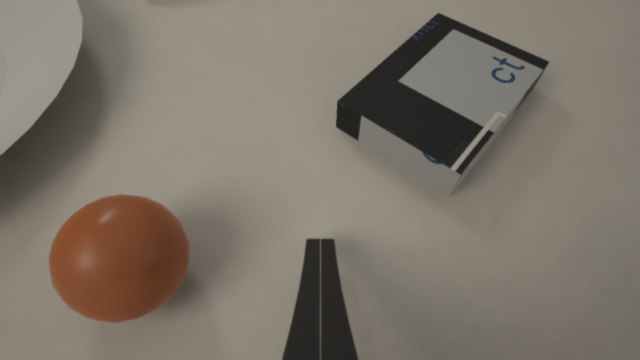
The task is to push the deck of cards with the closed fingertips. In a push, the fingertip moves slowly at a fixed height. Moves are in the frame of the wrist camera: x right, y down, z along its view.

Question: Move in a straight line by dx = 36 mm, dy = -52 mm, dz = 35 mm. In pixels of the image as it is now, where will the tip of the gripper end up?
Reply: [400, 113]

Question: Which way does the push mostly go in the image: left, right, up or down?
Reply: up

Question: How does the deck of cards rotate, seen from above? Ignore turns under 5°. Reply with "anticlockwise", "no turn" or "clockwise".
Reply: clockwise

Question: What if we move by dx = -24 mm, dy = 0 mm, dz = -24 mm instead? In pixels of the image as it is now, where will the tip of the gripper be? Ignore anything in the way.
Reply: [241, 255]

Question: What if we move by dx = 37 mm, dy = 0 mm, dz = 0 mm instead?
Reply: [422, 242]

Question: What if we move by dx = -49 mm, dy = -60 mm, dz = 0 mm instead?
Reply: [186, 75]
